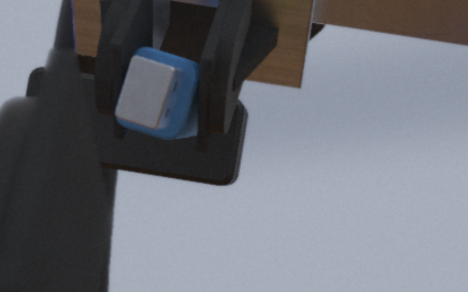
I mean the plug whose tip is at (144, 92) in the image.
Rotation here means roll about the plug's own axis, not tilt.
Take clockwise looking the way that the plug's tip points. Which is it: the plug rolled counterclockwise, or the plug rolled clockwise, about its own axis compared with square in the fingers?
counterclockwise
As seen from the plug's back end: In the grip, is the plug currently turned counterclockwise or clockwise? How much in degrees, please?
8.4° counterclockwise
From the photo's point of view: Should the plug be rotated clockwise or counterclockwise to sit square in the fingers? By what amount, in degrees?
8.4° counterclockwise
